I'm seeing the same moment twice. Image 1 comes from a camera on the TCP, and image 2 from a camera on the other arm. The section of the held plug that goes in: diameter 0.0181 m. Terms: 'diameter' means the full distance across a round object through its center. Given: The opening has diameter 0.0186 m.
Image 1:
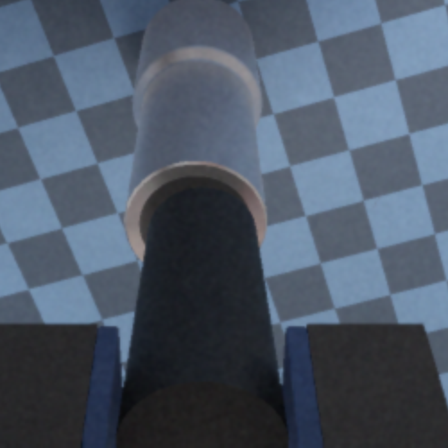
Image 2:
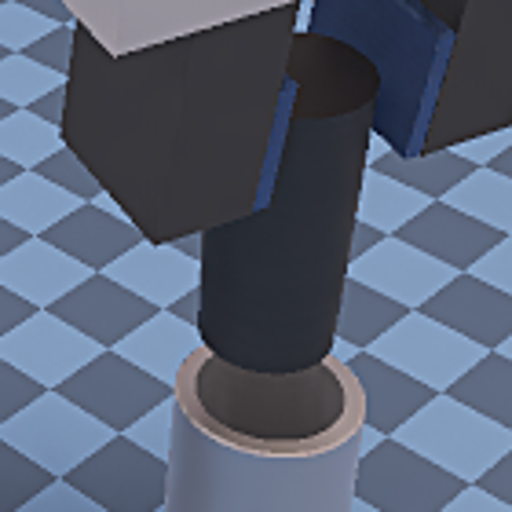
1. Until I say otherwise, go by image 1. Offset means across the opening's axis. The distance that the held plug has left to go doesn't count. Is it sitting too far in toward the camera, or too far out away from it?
Too far in toward the camera
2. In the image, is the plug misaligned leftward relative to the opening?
No
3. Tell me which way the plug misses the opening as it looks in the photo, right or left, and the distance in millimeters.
Right, 1.1 millimeters
